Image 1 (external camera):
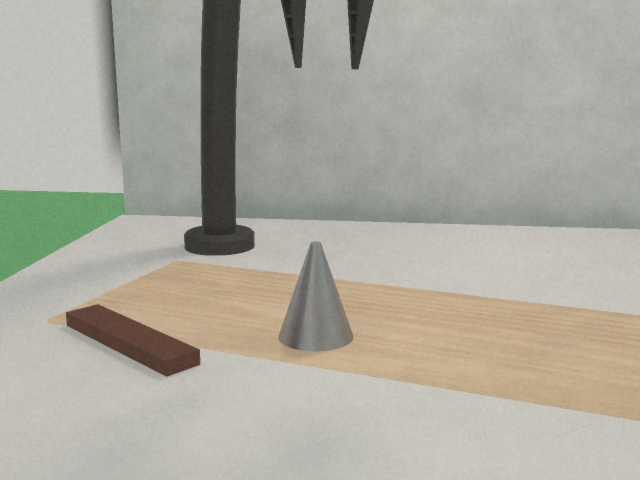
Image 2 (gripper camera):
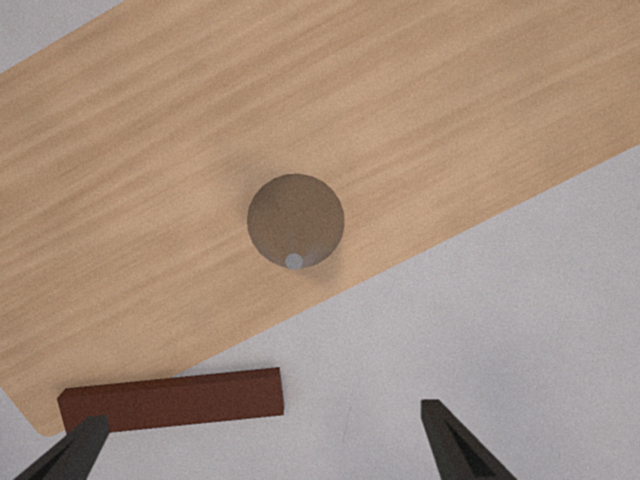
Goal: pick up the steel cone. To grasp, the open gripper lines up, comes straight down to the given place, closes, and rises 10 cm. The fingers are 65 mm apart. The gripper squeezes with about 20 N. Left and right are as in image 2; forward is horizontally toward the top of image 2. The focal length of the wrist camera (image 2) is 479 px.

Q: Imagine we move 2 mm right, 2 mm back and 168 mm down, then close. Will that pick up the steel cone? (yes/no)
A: no

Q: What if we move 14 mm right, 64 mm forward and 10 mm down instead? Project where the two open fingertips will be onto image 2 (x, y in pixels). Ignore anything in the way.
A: (162, 101) and (496, 90)

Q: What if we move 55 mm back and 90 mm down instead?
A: (207, 399) and (362, 392)
